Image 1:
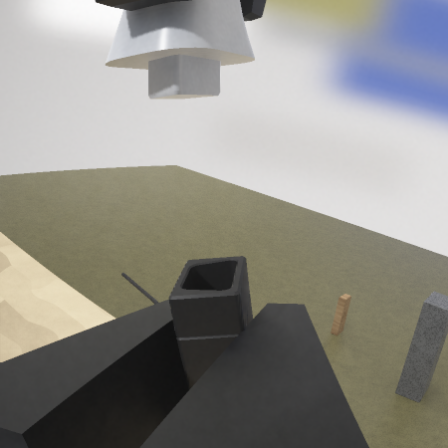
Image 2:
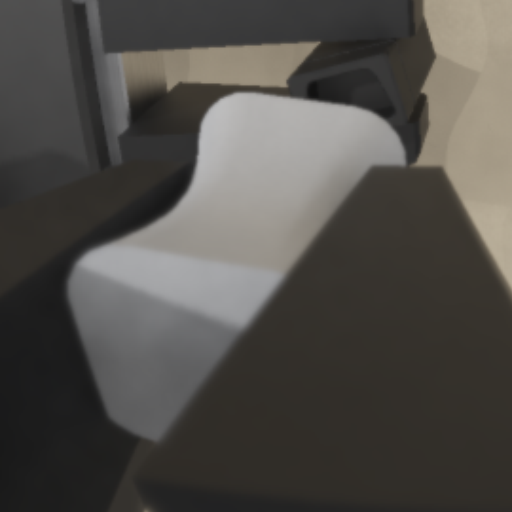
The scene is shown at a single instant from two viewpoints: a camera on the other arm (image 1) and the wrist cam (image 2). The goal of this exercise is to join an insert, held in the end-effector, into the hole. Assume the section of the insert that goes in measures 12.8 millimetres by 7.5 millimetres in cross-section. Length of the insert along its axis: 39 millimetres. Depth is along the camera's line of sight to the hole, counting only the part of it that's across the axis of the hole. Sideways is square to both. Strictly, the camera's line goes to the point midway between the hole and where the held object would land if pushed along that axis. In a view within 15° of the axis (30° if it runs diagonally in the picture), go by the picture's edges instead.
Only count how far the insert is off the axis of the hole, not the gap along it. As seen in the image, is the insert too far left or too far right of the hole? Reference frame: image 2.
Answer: Too far right

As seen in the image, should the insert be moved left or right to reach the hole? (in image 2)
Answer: Left

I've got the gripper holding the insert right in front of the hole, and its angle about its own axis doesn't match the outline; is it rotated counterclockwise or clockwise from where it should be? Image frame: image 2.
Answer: It's rotated 22° clockwise from where it should be.

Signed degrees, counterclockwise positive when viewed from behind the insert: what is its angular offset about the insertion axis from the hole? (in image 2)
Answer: -22

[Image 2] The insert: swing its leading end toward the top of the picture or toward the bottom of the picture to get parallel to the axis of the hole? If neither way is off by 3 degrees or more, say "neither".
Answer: neither

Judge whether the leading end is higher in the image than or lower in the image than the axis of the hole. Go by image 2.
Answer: Higher

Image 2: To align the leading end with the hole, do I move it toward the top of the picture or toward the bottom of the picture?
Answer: Down

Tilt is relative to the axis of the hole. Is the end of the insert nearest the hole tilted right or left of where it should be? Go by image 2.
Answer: left

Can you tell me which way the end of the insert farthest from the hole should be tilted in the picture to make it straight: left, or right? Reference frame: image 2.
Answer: Left
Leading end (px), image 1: (182, 97)
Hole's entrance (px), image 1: (209, 274)
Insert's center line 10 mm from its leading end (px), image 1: (183, 35)
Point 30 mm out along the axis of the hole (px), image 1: (194, 87)
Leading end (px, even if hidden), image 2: (310, 160)
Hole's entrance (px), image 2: (346, 101)
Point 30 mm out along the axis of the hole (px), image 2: (289, 190)
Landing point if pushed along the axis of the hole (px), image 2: (361, 80)
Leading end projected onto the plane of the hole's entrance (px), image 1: (197, 267)

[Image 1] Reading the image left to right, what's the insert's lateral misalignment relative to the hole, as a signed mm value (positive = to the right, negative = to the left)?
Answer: -1.9 mm

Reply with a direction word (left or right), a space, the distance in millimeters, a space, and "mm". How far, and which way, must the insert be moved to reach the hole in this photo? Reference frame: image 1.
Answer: right 1.9 mm
